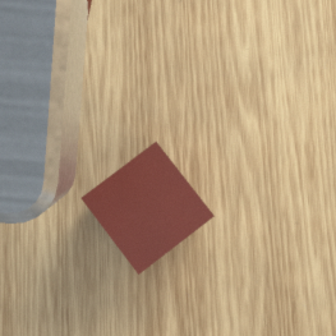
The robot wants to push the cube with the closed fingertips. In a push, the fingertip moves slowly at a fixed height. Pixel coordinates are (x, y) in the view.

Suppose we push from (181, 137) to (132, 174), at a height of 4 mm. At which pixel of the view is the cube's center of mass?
(145, 210)

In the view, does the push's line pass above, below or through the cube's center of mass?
Above it

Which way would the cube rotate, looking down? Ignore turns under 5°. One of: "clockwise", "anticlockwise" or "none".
anticlockwise
